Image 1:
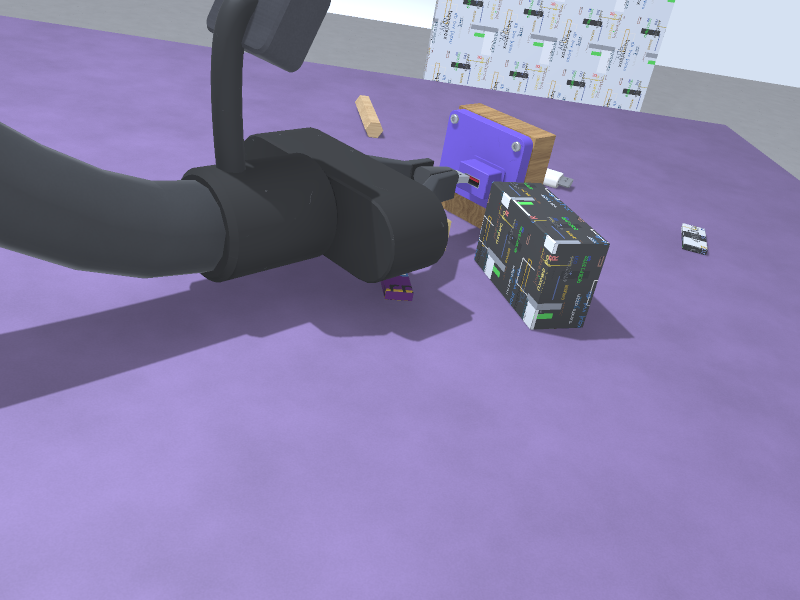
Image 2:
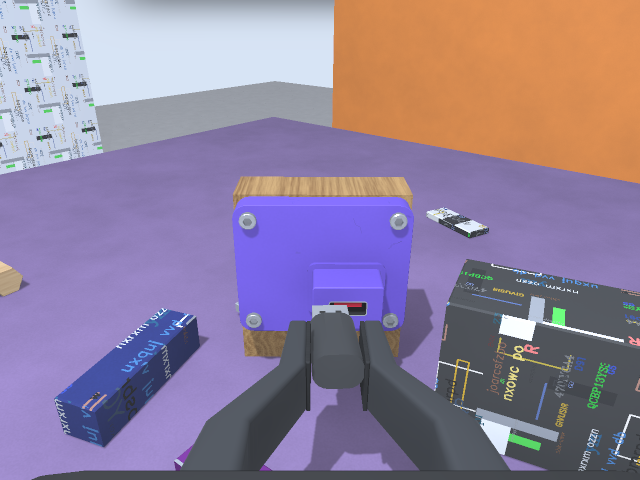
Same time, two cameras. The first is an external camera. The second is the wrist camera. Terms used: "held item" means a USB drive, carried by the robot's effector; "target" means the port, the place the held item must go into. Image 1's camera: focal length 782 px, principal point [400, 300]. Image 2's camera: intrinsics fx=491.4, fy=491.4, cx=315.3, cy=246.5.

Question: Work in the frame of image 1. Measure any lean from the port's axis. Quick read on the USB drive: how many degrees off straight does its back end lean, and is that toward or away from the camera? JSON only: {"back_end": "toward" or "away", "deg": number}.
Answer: {"back_end": "toward", "deg": 6}
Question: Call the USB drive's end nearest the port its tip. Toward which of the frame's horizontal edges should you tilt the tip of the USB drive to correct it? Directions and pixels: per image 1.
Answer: Toward the top edge
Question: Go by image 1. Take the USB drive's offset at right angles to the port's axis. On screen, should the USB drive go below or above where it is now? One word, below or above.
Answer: below
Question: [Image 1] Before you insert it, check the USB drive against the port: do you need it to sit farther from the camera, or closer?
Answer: Closer
